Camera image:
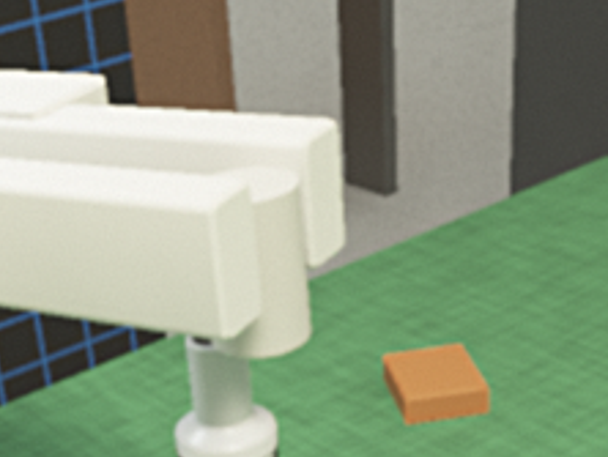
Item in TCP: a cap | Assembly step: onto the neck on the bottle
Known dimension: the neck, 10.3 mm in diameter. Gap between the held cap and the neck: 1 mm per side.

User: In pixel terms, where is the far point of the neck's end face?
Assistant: (215, 322)

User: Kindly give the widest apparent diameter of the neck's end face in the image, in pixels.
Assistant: 61

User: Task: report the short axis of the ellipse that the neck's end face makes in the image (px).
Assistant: 26

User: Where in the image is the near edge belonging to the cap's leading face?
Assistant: (263, 358)

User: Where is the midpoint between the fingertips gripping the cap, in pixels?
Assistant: (284, 227)

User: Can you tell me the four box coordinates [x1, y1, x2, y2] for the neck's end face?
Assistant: [185, 322, 246, 349]

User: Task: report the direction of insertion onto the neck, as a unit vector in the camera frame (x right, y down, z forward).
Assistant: [0.11, 0.83, 0.55]

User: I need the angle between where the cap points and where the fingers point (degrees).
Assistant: 89.8

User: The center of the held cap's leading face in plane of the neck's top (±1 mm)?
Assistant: Yes

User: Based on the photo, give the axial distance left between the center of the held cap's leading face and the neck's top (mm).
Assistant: 0.3

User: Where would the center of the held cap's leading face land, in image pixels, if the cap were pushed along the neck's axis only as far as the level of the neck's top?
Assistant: (261, 338)

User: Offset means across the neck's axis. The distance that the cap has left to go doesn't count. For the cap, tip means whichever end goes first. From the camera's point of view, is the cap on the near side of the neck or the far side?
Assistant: The near side.
